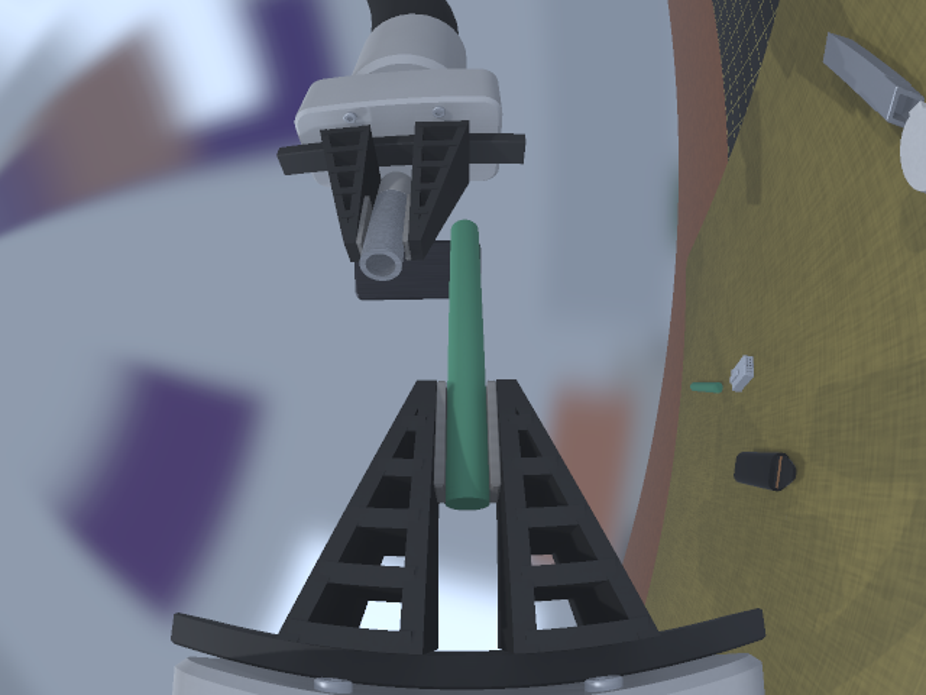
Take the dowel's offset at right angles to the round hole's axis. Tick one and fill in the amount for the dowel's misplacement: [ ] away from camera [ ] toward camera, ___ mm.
Toward camera, 17.2 mm

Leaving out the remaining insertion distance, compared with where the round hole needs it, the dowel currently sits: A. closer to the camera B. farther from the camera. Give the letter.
A

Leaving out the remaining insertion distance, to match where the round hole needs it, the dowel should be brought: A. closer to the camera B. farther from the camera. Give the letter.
B

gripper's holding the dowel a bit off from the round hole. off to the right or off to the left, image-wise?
to the right

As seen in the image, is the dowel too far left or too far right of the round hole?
Too far right

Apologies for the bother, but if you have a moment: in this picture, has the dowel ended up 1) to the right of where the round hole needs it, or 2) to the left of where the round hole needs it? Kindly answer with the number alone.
1
